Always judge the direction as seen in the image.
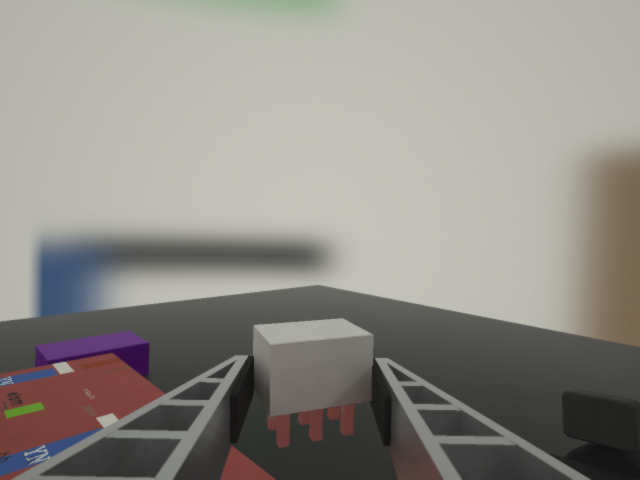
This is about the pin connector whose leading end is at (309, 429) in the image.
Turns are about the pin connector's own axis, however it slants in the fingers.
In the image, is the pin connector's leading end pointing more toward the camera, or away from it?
away
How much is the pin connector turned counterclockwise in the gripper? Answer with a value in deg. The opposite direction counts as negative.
21
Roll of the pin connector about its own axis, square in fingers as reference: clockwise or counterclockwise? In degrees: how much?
counterclockwise, 21°
